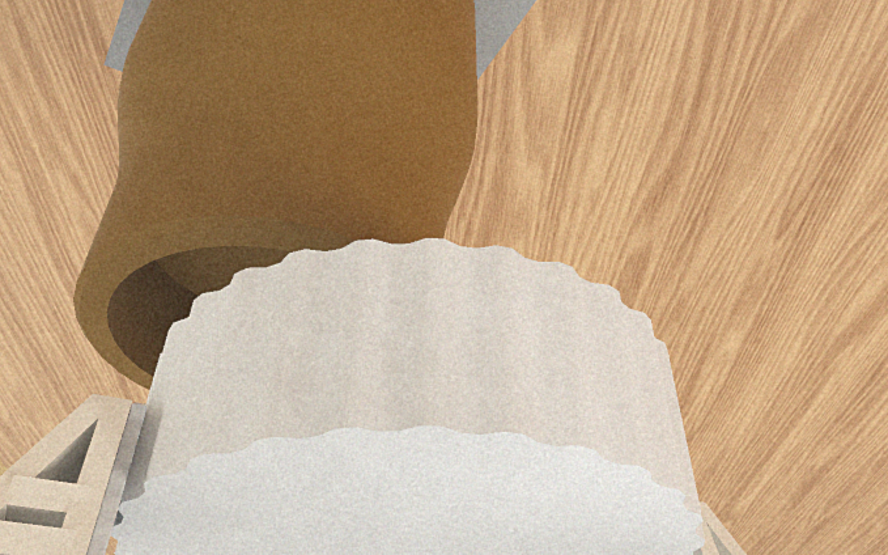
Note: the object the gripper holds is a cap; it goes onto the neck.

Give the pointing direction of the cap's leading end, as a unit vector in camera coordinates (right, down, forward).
[-0.02, -0.71, 0.70]
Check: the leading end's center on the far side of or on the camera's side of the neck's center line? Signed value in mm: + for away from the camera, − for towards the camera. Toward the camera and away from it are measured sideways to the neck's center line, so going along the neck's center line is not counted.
-16
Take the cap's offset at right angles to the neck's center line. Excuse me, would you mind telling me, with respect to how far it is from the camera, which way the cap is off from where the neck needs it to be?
Too near the camera
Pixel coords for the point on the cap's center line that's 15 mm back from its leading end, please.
[414, 531]
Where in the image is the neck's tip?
[262, 338]
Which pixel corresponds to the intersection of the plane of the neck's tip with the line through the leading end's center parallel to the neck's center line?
[423, 282]
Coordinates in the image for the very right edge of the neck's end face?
[433, 352]
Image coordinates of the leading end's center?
[419, 395]
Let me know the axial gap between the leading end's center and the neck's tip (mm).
16 mm
